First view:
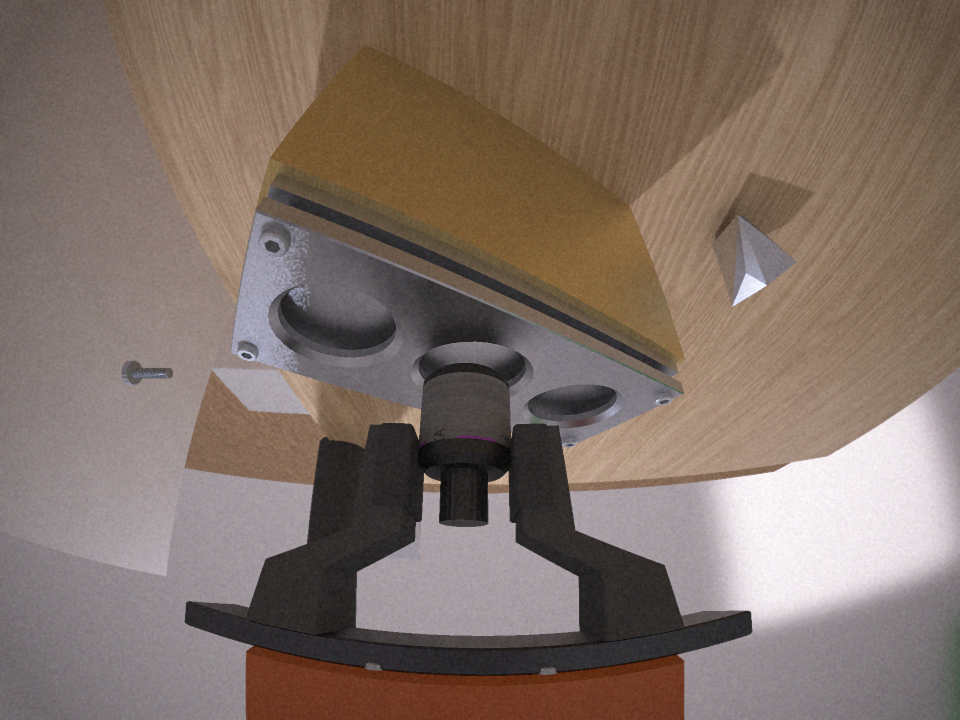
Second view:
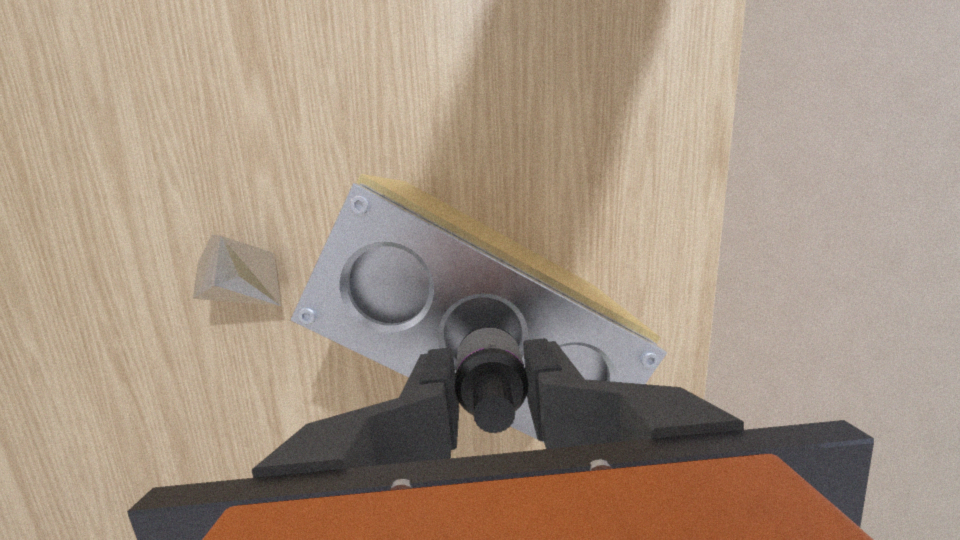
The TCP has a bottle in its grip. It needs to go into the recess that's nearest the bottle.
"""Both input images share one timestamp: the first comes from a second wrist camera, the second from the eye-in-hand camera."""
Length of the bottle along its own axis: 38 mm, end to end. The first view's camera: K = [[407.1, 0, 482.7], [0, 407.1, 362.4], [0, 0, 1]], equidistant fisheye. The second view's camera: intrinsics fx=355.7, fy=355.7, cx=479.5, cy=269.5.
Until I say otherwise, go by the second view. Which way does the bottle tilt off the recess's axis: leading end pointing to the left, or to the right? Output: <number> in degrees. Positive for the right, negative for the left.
0
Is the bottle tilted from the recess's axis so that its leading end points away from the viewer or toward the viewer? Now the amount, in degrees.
0°
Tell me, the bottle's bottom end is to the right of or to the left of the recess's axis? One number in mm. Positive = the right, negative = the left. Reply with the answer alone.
+1.6
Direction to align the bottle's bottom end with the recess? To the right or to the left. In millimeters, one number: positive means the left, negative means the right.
+1.6
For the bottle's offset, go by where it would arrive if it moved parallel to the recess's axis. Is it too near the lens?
No
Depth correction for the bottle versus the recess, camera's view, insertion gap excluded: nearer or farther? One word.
nearer
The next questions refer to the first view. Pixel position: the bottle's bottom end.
(466, 381)
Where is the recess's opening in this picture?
(472, 376)
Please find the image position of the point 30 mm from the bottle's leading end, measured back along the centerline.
(464, 491)
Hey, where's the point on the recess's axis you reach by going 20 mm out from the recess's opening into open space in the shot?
(471, 443)
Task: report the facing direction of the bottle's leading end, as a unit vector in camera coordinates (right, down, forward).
[0.00, -0.85, 0.52]
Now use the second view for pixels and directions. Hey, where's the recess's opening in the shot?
(483, 337)
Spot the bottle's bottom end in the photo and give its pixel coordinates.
(488, 352)
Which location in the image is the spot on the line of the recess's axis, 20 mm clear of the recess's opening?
(484, 361)
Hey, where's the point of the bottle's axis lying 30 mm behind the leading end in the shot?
(492, 398)
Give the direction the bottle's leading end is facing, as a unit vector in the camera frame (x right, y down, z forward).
[-0.02, -0.21, 0.98]
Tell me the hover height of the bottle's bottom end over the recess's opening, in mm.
4.0 mm
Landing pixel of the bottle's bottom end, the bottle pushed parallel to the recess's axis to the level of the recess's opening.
(488, 348)
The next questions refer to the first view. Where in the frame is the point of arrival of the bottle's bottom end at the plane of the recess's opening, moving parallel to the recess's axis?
(466, 368)
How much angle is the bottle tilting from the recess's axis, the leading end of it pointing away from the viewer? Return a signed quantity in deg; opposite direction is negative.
0
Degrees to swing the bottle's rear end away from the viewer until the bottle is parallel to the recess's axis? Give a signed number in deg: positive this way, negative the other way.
0
